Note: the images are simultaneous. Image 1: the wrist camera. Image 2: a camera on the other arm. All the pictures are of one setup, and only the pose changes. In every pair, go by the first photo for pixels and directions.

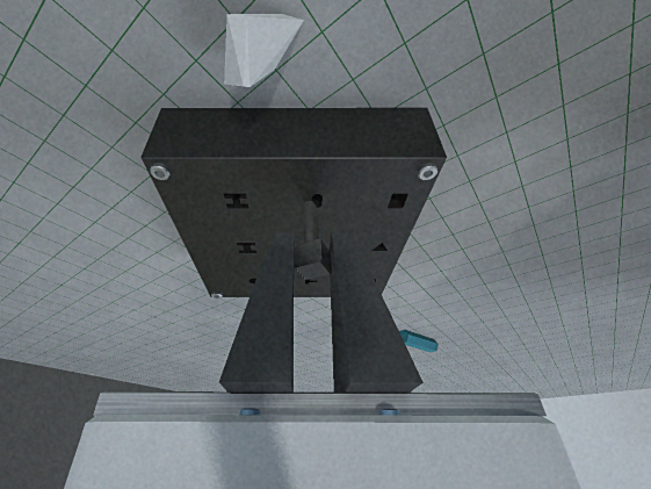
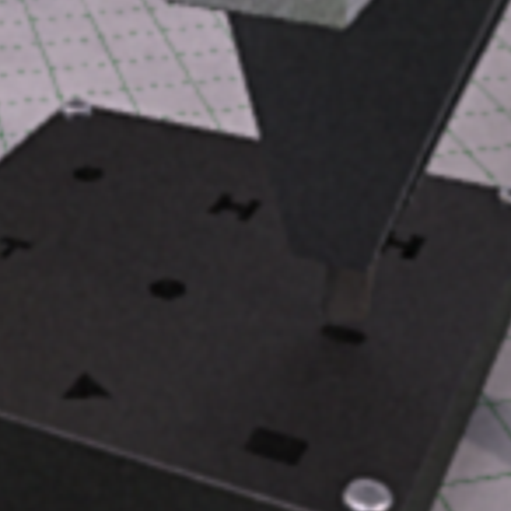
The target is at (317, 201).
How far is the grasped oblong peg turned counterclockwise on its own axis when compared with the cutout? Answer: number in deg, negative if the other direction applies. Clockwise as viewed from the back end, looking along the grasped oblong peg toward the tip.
25
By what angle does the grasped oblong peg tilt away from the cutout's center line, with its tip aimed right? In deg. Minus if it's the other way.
0
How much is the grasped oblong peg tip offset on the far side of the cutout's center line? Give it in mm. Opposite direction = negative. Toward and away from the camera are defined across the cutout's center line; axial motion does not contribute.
1
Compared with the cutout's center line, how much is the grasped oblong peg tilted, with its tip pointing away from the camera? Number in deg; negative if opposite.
0
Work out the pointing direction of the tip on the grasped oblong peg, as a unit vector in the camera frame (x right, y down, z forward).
[0.00, -0.82, 0.57]
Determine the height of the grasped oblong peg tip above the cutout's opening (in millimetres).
3 mm

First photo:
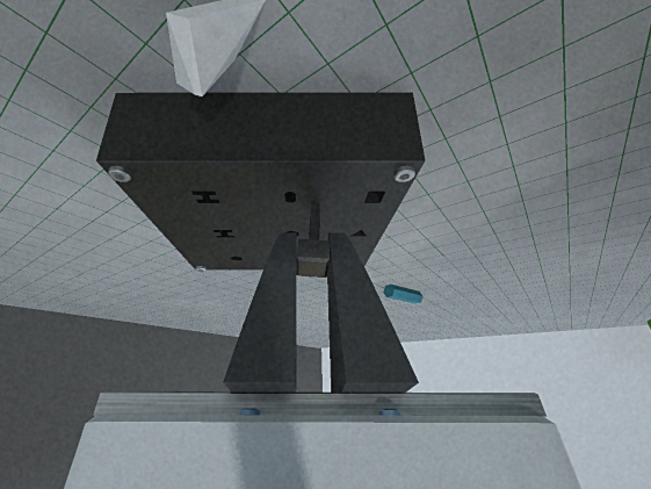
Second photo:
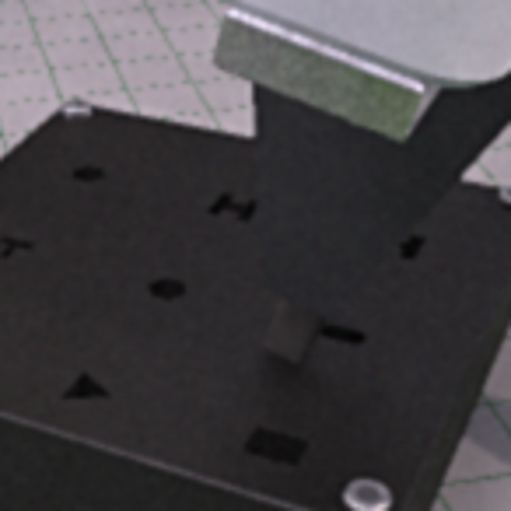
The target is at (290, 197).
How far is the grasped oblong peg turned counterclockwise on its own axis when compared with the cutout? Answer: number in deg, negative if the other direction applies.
0
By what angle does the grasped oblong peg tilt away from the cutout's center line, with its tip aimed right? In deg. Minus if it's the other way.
4
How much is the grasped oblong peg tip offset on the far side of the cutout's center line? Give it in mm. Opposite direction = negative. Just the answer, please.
7
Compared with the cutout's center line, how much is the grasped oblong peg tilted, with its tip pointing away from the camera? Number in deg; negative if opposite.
16
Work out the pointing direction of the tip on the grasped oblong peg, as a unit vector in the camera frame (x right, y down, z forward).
[0.08, -0.78, 0.62]
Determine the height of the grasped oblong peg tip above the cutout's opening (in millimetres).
1 mm

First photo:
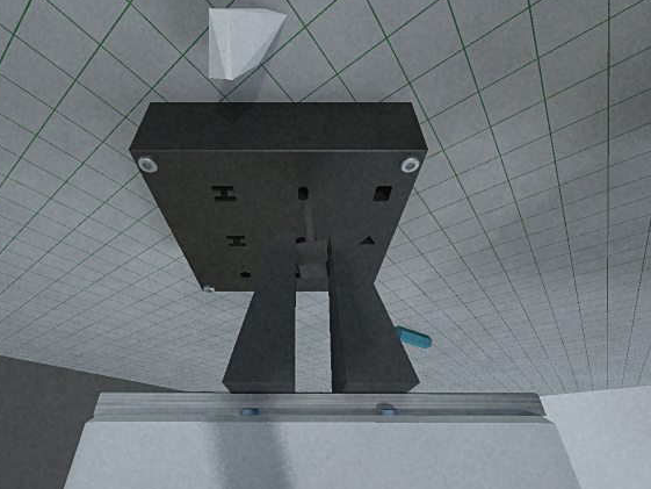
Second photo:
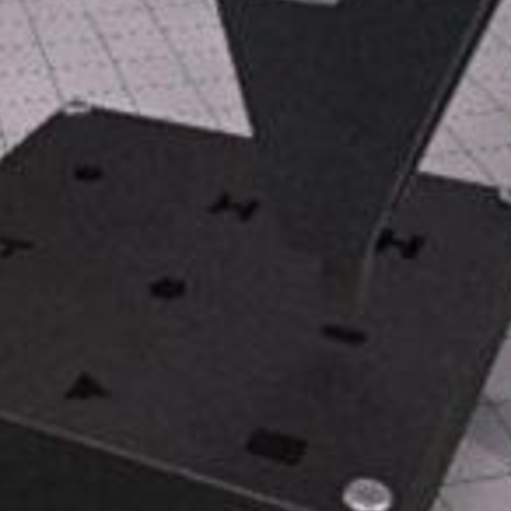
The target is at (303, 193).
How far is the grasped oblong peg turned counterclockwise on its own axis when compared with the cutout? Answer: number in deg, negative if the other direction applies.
8
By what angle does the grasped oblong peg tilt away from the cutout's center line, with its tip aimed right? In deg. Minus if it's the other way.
-2
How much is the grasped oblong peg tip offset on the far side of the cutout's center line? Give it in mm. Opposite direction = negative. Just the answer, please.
1
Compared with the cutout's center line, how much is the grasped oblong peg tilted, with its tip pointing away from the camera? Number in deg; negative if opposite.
-1
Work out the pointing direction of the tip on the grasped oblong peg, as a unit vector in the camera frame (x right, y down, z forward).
[-0.04, -0.83, 0.55]
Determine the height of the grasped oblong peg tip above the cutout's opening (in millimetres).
7 mm
